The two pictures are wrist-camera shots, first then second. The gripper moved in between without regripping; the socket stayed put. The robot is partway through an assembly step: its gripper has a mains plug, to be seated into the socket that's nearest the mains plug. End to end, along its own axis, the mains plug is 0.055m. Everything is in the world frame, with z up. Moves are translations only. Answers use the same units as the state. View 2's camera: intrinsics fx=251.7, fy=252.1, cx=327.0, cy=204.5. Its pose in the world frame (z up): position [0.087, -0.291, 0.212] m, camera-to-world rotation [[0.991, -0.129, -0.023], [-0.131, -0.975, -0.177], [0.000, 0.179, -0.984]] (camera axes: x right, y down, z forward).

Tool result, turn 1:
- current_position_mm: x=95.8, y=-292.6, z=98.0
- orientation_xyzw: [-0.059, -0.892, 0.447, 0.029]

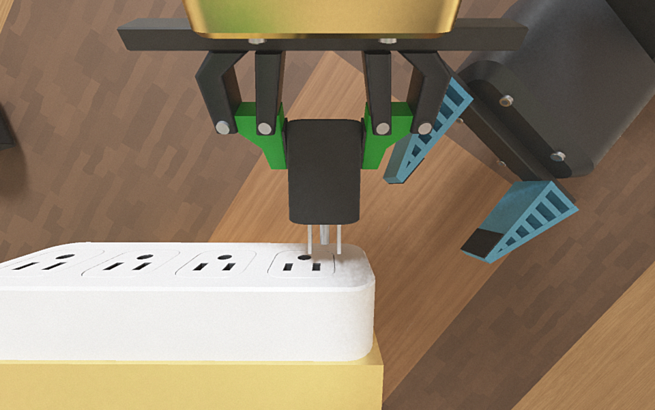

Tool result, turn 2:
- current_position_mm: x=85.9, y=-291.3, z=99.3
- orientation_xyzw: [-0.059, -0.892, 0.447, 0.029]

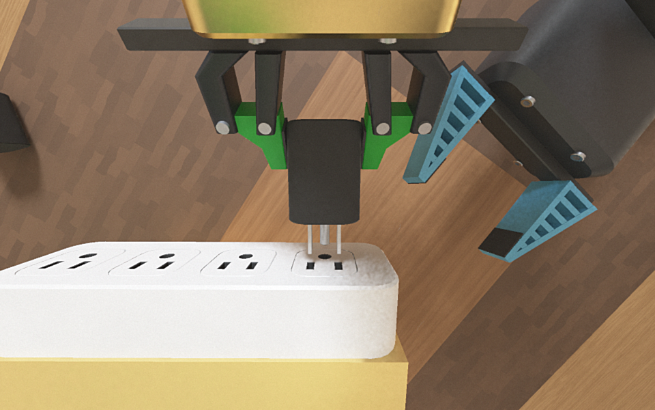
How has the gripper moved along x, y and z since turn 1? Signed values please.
x=-9.9, y=1.3, z=1.3

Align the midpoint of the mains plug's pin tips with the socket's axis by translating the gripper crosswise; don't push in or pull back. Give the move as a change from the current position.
x=0.0, y=0.0, z=-0.1

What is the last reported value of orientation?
[-0.059, -0.892, 0.447, 0.029]
